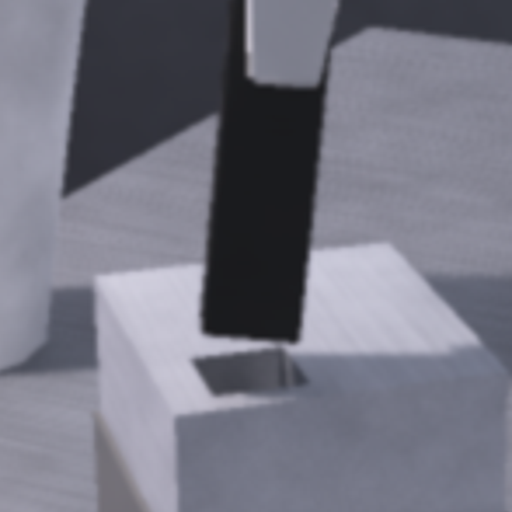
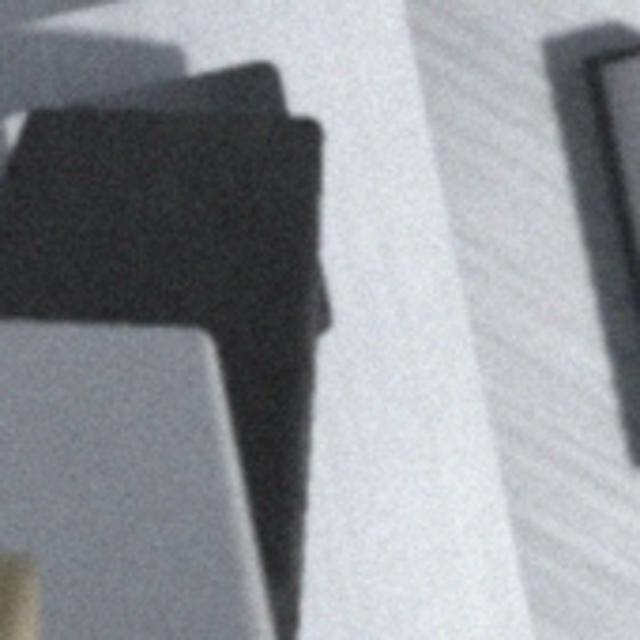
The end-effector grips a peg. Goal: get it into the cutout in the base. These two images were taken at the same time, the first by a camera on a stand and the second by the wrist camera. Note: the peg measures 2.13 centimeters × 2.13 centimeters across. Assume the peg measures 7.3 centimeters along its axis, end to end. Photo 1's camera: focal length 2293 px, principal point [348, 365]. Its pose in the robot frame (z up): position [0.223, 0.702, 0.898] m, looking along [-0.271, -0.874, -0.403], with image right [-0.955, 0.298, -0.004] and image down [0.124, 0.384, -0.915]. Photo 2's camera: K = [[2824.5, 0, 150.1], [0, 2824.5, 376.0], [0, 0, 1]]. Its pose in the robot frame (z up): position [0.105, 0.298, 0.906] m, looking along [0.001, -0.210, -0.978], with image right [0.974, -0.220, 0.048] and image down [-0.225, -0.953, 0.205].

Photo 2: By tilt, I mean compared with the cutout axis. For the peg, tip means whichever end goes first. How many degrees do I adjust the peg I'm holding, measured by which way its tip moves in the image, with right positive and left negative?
-7°

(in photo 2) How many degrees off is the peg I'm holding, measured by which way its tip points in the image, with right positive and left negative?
7°

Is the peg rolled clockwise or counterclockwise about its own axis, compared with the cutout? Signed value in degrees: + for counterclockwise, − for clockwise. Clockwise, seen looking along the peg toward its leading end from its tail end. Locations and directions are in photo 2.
-13

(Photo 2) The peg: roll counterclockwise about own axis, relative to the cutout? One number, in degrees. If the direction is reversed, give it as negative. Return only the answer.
-13

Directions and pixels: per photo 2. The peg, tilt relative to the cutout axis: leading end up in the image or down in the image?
Up

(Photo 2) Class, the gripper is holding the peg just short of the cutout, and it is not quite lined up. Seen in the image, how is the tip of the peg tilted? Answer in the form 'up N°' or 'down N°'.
up 11°

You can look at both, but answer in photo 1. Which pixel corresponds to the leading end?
[248, 331]

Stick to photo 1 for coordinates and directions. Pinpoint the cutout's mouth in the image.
[249, 371]

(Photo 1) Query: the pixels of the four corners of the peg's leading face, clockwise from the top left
[202, 317], [291, 325], [296, 344], [204, 336]

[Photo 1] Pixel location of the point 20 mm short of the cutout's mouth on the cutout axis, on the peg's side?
[247, 285]

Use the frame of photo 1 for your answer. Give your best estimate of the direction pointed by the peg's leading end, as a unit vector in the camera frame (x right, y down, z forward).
[-0.11, 0.97, 0.21]

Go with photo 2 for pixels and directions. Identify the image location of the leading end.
[172, 248]

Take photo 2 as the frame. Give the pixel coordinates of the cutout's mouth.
[167, 228]

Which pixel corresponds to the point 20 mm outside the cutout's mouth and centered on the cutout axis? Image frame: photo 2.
[182, 273]

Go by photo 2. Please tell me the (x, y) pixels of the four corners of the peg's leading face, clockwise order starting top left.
[36, 114], [312, 123], [304, 379], [38, 368]

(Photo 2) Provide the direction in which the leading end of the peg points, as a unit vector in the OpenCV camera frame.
[0.08, -0.39, 0.92]

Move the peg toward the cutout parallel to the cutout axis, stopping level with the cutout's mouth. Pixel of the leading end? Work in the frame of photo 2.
[165, 228]

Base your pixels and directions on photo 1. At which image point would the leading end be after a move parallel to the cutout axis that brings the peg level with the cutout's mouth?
[249, 371]
